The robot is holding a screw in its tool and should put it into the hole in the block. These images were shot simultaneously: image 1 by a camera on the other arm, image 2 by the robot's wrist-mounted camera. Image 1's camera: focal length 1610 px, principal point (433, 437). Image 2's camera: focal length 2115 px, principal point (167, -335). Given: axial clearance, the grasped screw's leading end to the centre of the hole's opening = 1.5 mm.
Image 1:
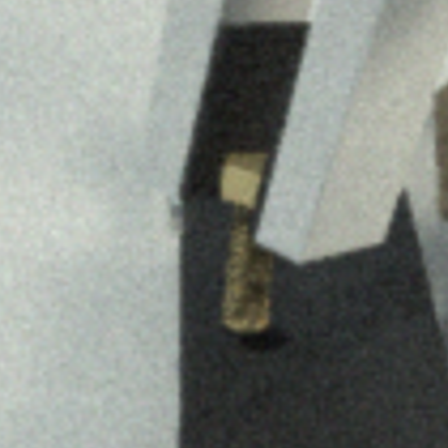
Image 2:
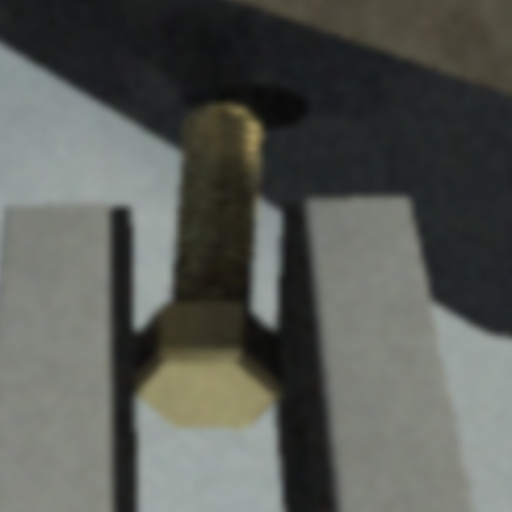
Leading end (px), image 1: (244, 323)
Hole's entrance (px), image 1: (262, 338)
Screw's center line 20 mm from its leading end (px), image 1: (260, 181)
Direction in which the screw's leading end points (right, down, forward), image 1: [-0.16, 0.88, 0.44]
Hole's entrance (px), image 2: (260, 107)
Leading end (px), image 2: (222, 126)
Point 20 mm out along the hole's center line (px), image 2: (252, 366)
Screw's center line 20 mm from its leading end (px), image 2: (207, 365)
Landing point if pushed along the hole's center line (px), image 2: (223, 108)
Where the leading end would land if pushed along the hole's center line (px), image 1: (243, 332)
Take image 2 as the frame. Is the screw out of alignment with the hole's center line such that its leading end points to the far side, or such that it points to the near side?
Far side
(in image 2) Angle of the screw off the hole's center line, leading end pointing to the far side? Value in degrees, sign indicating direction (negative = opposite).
10
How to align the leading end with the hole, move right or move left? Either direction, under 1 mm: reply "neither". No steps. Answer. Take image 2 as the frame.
Right
